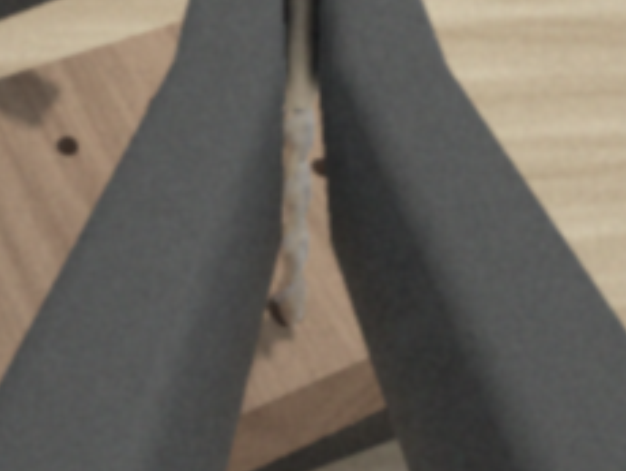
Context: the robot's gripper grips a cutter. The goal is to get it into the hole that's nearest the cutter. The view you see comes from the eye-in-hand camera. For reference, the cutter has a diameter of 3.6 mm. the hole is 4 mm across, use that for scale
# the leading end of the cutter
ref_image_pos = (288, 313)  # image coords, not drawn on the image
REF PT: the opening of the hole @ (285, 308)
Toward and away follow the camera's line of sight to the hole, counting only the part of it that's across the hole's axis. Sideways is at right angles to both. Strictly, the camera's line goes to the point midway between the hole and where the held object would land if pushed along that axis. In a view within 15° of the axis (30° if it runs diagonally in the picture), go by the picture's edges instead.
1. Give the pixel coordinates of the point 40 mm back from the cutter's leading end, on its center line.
(298, 60)
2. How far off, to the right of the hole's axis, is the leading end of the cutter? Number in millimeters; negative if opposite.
1
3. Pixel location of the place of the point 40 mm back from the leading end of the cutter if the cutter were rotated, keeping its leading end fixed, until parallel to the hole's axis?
(382, 83)
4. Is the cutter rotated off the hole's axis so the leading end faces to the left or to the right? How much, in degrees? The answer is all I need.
Right, 11°
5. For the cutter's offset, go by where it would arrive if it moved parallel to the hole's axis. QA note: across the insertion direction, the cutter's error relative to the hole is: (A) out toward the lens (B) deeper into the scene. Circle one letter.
A
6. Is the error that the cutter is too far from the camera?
No
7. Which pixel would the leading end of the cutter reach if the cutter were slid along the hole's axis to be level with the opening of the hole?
(285, 321)
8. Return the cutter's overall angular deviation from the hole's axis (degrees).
11°
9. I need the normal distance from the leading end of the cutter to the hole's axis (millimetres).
1 mm
